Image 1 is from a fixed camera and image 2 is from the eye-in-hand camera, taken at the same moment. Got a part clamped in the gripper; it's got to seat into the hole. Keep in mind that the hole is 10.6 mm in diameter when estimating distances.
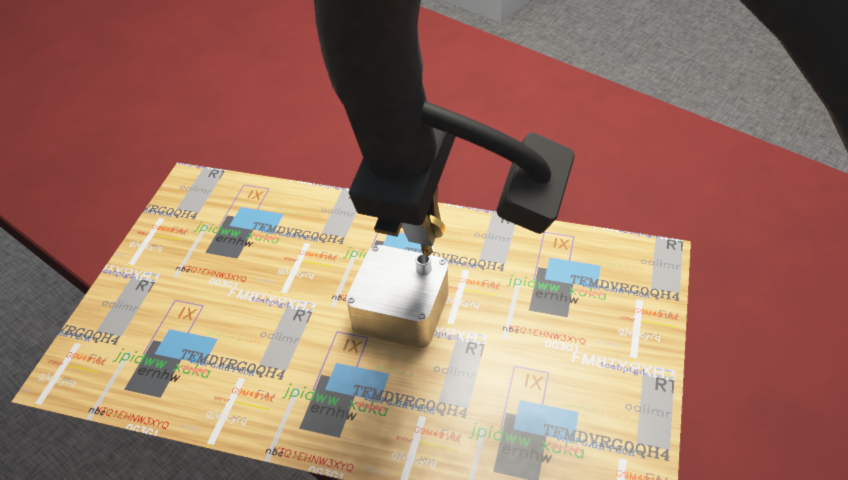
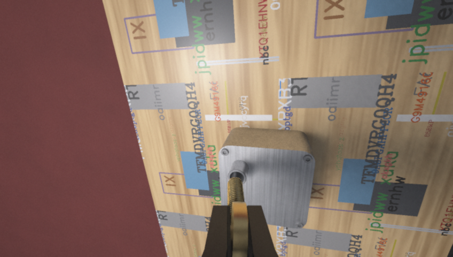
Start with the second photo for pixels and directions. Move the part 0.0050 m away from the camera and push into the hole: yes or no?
No. Tilt the part's tail end 12° left and 6° away from the camera, pivoting on its tip. Then make that move, and push it straight in.
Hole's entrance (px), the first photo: (423, 259)
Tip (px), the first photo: (427, 251)
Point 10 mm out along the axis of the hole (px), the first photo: (422, 251)
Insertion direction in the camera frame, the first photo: [0.05, 0.67, 0.74]
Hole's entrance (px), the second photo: (236, 177)
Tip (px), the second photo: (235, 183)
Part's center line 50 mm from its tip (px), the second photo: (238, 253)
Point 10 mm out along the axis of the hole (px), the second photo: (234, 186)
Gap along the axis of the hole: 0.0129 m
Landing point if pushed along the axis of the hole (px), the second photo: (238, 172)
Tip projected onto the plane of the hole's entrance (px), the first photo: (428, 261)
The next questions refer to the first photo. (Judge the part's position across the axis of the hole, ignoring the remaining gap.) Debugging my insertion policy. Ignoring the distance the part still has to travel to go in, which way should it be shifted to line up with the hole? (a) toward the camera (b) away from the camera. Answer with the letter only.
b
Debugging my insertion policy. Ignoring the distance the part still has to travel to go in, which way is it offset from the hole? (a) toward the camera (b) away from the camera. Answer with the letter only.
a
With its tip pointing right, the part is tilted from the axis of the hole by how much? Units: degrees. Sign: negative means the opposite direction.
2
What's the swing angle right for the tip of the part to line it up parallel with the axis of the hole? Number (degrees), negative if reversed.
-2
